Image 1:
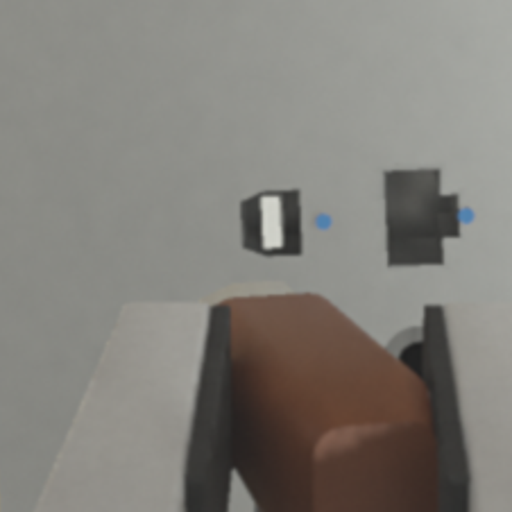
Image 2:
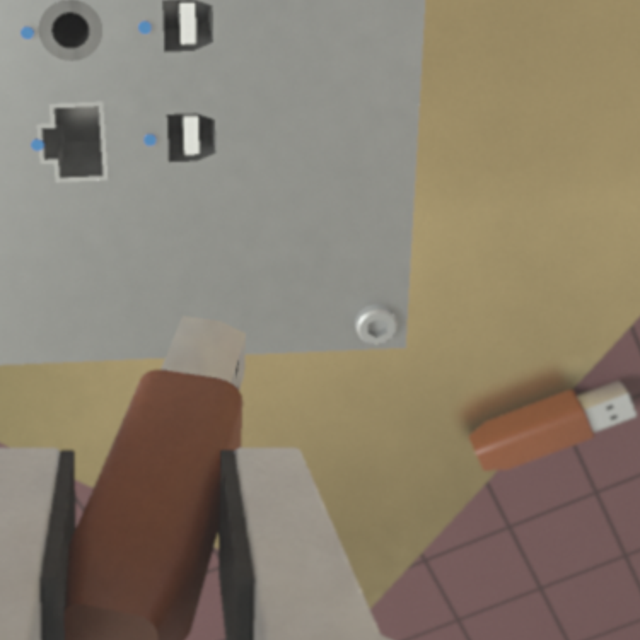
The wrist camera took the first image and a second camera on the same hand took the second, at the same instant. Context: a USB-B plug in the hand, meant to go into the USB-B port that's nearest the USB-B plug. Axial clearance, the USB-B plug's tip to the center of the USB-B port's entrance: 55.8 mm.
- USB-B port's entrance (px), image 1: (271, 223)
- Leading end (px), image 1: (240, 327)
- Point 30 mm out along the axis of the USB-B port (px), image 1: (258, 285)
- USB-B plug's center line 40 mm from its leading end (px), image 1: (366, 477)
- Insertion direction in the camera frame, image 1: [0.01, -0.02, 1.00]
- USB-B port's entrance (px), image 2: (191, 137)
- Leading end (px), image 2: (213, 348)
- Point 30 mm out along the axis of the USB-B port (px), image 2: (201, 222)
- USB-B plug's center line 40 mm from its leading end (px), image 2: (118, 622)
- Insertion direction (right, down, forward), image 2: [-0.01, -0.40, 0.92]
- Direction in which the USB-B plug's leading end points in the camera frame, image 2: [0.25, -0.43, 0.87]
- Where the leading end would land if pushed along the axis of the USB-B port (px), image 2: (191, 155)
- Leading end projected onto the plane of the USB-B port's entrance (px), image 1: (270, 199)
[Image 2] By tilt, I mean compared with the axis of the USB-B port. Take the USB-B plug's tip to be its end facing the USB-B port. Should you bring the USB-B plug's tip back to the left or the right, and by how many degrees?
The left, 15°
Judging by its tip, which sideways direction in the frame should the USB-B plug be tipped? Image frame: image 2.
Left
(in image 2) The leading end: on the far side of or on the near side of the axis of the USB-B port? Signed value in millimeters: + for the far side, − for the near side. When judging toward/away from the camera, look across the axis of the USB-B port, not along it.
3.0
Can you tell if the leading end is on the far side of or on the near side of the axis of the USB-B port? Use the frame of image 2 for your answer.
Far side
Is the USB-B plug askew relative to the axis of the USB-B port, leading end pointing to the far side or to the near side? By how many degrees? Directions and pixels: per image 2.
Near side, 1°
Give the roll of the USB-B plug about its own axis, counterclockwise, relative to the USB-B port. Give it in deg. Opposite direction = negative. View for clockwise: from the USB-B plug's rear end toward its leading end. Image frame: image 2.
-3
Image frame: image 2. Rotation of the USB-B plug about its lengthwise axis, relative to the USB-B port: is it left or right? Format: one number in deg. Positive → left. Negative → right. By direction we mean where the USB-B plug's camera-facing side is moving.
-3
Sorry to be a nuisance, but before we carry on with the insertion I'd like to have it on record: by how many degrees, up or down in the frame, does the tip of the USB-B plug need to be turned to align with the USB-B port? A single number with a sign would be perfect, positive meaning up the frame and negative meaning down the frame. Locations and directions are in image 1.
+3°
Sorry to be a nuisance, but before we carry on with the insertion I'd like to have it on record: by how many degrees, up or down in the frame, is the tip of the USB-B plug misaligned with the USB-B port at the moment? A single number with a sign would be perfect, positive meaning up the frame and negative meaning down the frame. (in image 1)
-3°
